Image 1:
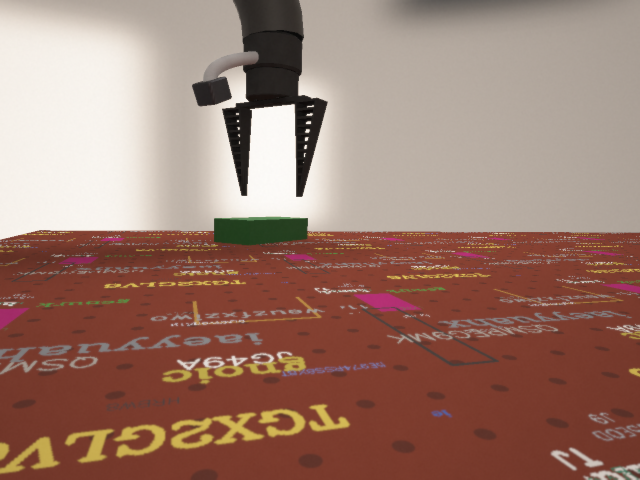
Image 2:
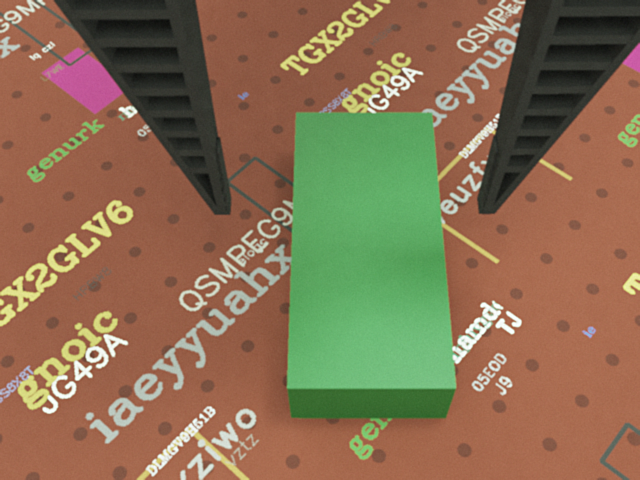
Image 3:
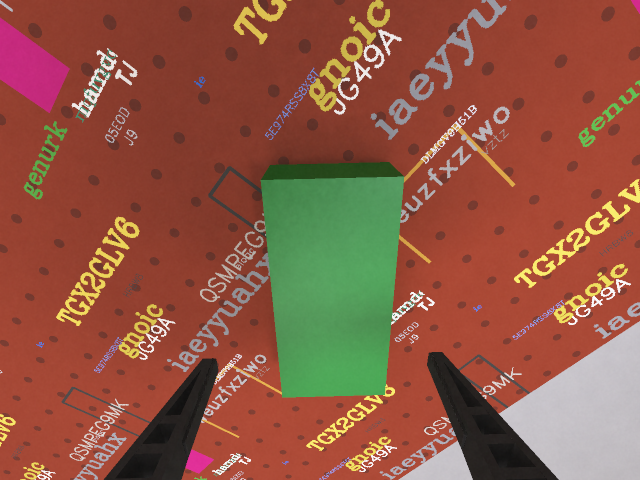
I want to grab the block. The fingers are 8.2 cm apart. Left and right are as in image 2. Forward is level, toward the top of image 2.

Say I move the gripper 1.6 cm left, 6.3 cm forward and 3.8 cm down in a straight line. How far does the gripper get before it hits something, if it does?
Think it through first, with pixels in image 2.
Path of the gripper's tip: (354, 206) to (309, 133)
Height above the table: 5.6 cm to 1.8 cm
After 5.6 cm, a finger hits the block at (425, 142).
Answer: About 5.6 cm
